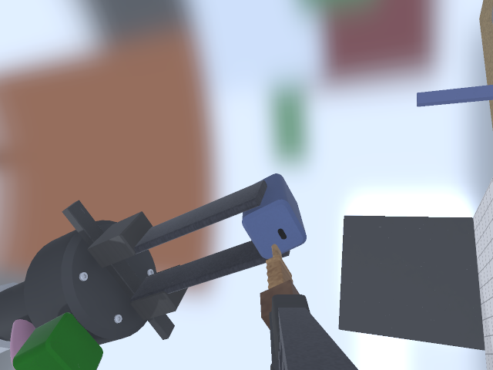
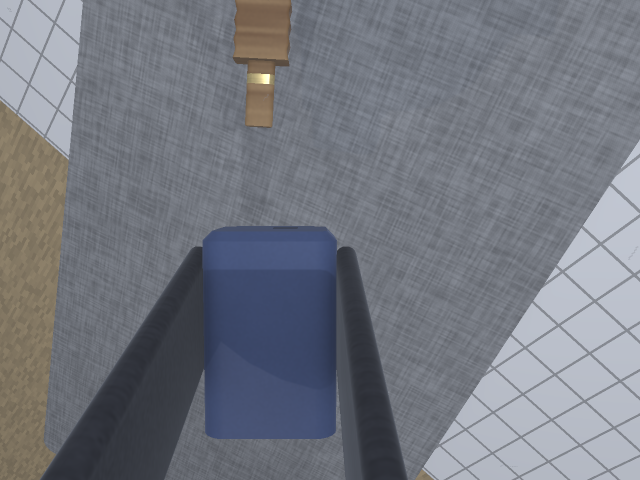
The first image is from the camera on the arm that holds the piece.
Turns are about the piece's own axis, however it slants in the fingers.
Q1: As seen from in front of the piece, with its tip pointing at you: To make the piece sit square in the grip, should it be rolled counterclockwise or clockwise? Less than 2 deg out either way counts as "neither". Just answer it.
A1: Counterclockwise
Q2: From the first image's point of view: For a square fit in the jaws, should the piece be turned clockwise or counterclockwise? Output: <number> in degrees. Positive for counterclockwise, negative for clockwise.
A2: -29
